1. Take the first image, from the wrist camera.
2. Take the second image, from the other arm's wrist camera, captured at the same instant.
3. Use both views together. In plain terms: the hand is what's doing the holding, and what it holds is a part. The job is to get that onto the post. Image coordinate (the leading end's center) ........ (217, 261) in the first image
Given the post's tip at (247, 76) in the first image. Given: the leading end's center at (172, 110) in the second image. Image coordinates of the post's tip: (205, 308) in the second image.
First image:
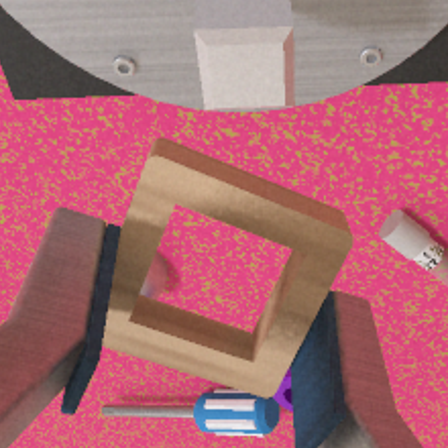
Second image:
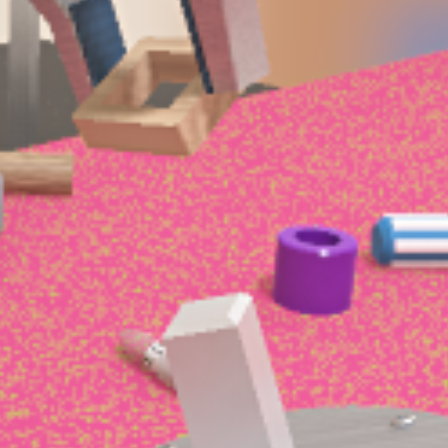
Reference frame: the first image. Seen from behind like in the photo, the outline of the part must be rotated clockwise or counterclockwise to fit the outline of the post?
counterclockwise

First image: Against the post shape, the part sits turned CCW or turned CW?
CW

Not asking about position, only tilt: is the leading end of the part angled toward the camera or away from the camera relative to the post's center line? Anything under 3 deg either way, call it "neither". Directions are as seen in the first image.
away

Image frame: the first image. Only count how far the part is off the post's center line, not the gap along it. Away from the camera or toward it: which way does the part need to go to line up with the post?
away

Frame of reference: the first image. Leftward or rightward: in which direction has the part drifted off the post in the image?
Leftward

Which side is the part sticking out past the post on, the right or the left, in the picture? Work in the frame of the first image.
left
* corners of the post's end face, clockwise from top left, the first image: (206, 45), (283, 43), (285, 105), (214, 108)
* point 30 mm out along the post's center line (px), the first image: (252, 190)
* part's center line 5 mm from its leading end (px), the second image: (163, 91)
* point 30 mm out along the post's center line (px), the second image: (169, 183)
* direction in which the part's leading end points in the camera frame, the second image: [0.38, 0.76, 0.53]
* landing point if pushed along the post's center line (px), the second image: (227, 306)
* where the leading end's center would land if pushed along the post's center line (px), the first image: (216, 72)

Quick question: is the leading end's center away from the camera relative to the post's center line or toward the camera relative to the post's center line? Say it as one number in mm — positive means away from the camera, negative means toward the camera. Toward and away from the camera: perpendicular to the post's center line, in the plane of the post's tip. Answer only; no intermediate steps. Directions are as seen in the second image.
-3
